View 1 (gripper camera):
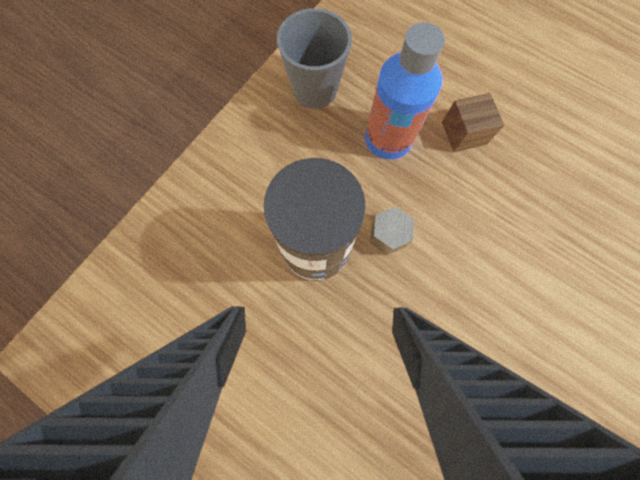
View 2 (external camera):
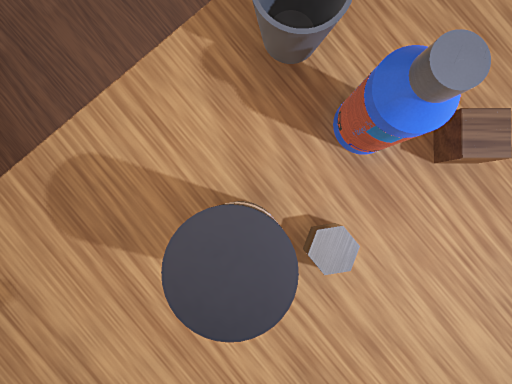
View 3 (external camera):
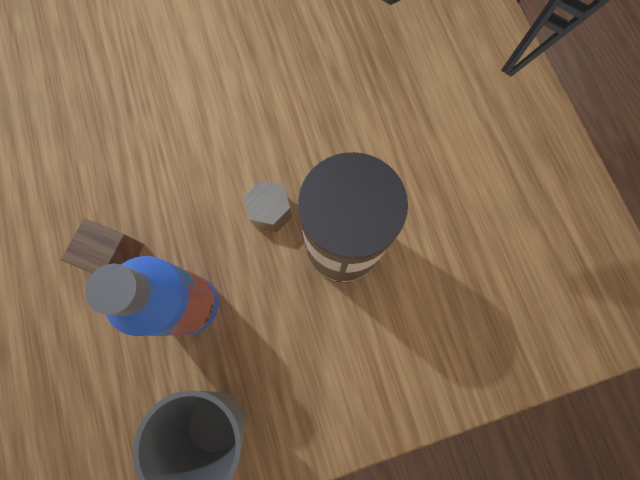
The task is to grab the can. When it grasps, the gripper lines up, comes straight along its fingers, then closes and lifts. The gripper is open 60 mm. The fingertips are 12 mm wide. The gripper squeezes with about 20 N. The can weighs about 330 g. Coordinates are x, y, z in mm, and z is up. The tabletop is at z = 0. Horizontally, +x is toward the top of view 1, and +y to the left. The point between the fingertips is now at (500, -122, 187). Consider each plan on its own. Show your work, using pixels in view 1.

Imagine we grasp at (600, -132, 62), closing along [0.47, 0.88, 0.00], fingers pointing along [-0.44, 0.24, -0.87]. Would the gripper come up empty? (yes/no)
Open fingertips: (300, 184) and (364, 216)
Their height above the table: 62 mm
Way in: clear.
The fingers overlap it by 18 mm from their tips.
They meet a corner or a slope.
That's too steep for friction to hold.
Answer: yes

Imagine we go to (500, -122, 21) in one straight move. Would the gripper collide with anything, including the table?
Path of the gripper's tip: (319, 319) to (319, 325)
Height above the table: 187 mm to 21 mm
Nothing is in the way.
Answer: No.
